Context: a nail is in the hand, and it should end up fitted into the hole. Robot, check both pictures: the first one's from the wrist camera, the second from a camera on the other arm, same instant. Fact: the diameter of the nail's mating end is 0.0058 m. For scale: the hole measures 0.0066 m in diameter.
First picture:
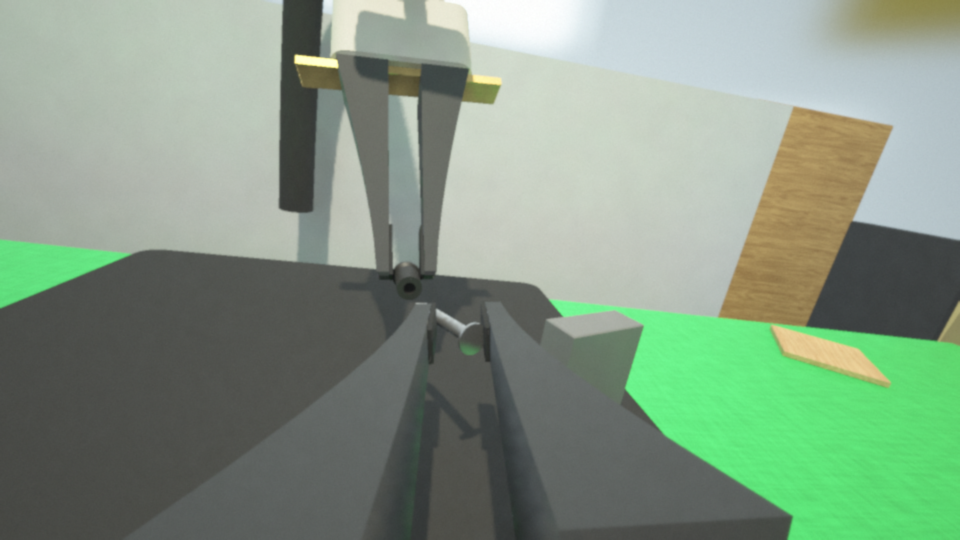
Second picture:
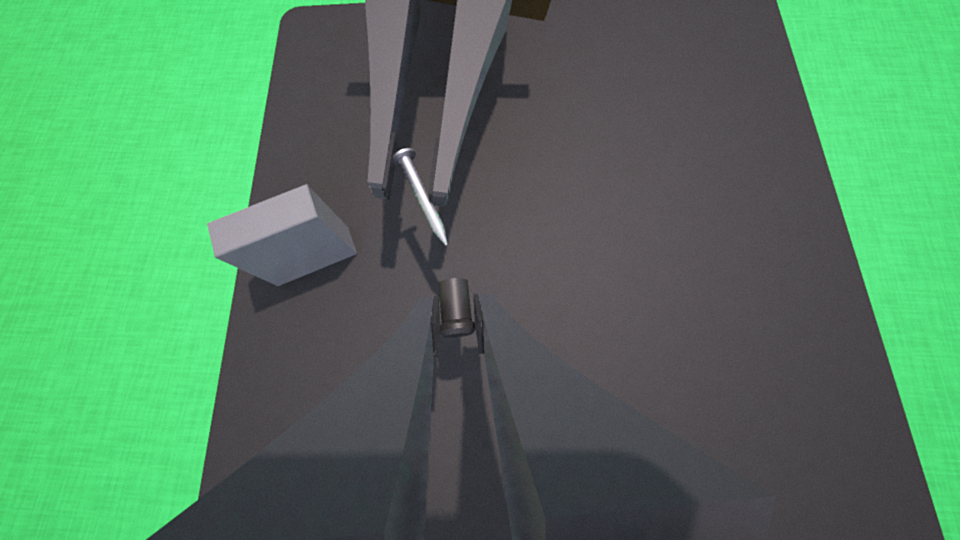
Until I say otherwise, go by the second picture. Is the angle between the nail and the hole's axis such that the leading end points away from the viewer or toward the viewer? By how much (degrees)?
away, 6 degrees
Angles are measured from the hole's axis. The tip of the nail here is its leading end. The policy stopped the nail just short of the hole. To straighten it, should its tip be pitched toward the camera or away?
Its tip should be pitched toward the camera.
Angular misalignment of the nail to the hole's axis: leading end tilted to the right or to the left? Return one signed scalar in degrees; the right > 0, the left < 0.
20
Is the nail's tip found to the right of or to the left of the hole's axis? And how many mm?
left, 1 mm
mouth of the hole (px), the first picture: (409, 288)
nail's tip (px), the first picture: (416, 304)
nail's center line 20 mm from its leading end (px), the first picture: (436, 316)
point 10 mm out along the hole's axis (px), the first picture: (411, 295)
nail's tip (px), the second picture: (446, 245)
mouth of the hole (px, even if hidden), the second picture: (453, 282)
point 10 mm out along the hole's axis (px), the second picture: (451, 261)
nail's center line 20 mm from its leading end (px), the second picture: (428, 208)
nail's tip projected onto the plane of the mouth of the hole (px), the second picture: (450, 283)
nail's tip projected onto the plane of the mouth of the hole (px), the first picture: (412, 290)
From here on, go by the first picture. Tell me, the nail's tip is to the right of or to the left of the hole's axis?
right
